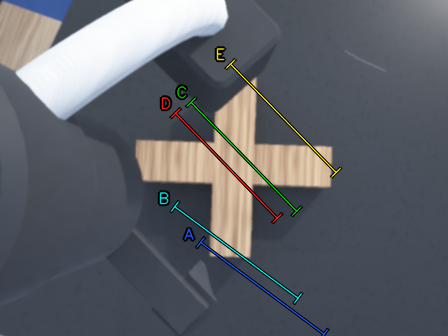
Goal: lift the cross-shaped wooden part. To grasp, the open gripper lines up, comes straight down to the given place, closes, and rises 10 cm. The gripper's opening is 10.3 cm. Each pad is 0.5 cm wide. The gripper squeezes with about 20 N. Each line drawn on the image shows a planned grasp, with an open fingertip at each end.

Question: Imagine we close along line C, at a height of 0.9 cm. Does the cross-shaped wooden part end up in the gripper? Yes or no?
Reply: Yes
